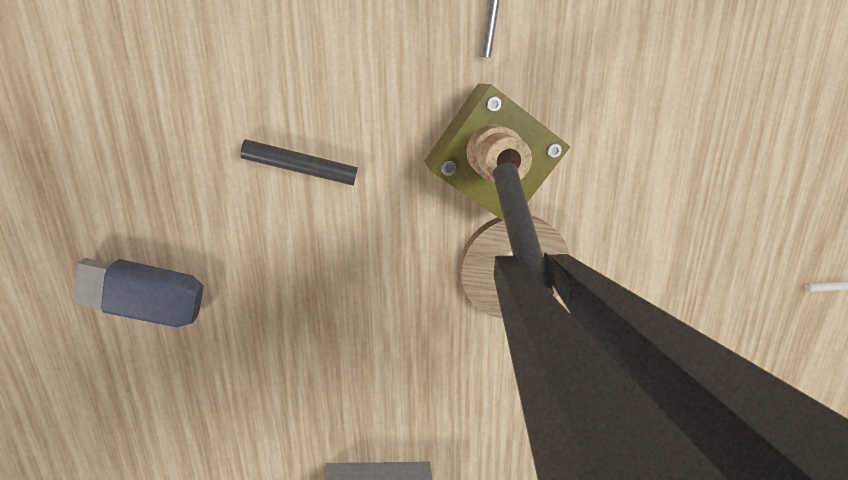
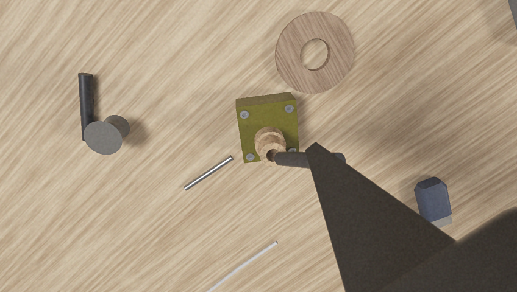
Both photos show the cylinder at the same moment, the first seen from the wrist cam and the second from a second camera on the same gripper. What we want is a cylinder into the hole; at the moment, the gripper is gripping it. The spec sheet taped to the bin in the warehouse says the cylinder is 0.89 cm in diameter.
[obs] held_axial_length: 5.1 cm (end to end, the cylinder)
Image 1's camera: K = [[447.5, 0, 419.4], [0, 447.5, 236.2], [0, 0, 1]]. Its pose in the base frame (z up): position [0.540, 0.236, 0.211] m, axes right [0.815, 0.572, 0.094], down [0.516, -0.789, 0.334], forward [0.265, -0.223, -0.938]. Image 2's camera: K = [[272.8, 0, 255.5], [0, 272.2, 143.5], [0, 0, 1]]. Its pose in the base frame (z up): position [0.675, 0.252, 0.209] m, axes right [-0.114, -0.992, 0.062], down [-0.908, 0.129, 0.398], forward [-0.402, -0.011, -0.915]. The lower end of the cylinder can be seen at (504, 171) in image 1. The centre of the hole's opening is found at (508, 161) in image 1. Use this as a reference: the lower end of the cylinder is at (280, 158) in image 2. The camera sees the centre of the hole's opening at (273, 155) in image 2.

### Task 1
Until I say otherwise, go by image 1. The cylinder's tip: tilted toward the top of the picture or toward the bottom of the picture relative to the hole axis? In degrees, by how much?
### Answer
34° up

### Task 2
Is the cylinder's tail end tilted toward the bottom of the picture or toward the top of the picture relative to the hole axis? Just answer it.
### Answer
Down

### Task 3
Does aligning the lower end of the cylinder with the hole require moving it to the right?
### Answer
Yes

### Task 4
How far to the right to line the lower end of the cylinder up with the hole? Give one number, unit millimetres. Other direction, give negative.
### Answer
3

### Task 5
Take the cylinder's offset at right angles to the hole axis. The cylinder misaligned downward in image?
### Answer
Yes

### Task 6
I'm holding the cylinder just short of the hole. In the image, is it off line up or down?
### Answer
down

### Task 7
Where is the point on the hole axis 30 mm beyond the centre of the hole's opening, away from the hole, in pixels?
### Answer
(536, 178)

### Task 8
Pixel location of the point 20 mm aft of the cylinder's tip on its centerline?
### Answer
(516, 214)

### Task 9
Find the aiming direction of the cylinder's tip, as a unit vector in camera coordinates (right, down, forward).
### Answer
[-0.08, -0.80, 0.60]

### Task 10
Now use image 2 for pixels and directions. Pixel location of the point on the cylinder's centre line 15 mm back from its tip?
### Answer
(294, 159)

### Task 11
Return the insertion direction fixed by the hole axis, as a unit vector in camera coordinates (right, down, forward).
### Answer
[-0.06, -0.40, 0.92]

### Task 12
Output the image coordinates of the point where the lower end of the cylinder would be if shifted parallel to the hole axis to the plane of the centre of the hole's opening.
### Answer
(279, 155)

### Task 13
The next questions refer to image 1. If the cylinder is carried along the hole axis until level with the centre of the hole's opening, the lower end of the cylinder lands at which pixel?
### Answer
(501, 169)
